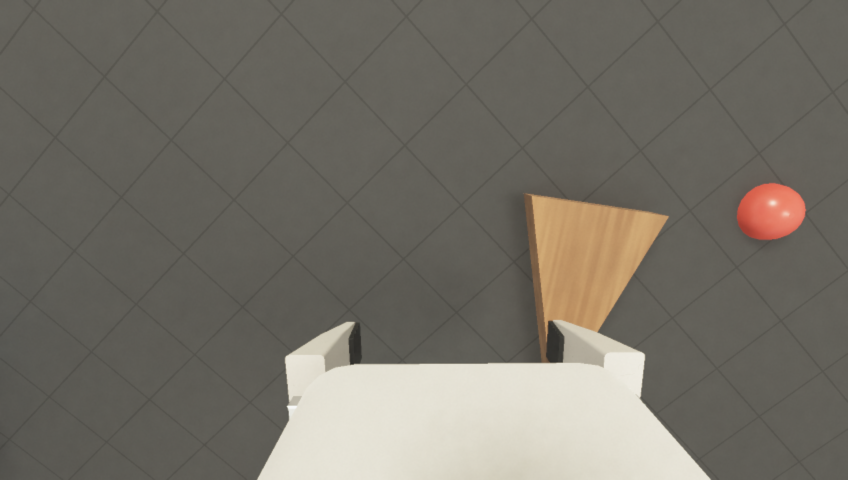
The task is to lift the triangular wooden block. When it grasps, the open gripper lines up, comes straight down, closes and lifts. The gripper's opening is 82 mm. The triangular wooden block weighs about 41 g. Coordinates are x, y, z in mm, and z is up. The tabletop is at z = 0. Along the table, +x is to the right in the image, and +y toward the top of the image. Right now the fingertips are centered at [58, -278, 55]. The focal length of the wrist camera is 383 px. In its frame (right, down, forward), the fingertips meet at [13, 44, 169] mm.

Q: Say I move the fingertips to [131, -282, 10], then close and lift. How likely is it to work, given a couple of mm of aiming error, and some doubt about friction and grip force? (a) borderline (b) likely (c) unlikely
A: b

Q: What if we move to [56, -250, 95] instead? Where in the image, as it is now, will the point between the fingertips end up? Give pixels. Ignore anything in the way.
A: [456, 315]

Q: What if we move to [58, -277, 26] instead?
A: [450, 312]

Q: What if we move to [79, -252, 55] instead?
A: [502, 283]

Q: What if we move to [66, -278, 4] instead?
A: [460, 298]

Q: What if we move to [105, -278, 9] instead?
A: [532, 302]

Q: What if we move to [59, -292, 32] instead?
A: [451, 344]
